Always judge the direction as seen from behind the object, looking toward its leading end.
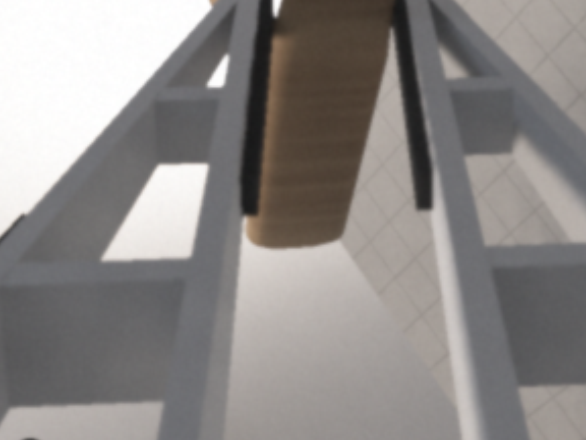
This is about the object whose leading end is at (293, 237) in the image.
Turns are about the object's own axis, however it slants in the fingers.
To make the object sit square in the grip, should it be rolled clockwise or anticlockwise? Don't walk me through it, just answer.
clockwise

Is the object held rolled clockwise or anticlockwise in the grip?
anticlockwise
